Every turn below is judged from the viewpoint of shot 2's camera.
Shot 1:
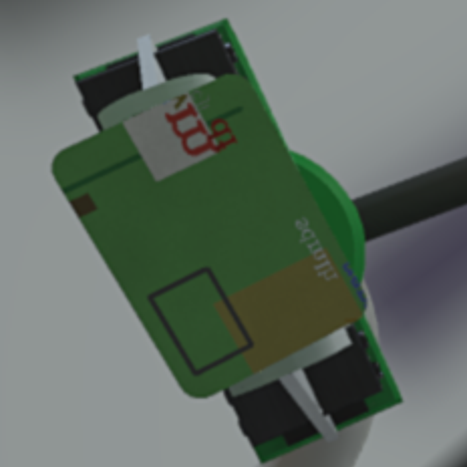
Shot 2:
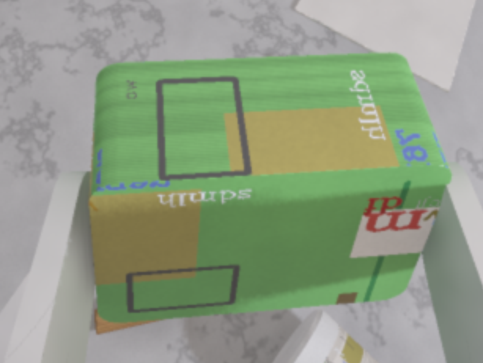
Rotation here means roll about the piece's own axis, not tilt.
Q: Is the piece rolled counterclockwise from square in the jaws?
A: no

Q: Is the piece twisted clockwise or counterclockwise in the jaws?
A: clockwise
